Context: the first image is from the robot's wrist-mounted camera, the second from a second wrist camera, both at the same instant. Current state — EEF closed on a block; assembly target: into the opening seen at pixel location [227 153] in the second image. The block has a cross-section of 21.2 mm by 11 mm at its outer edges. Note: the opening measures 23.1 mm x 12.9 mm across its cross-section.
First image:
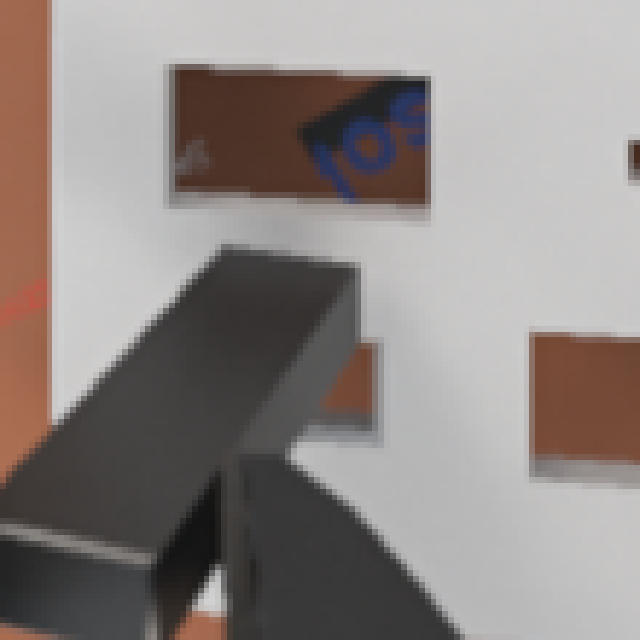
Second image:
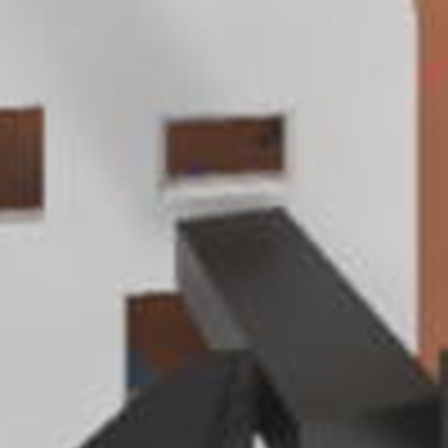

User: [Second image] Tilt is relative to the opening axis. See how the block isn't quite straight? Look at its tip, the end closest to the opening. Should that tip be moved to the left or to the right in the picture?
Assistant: Right

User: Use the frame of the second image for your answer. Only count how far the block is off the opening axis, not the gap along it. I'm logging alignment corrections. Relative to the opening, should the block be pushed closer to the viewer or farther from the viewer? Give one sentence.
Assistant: It should be pushed closer to the viewer.

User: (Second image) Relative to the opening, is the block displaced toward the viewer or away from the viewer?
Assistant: Away from the viewer

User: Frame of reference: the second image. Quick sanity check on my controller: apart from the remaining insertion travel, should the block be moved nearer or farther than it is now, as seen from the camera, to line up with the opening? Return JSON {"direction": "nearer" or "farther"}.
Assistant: {"direction": "nearer"}
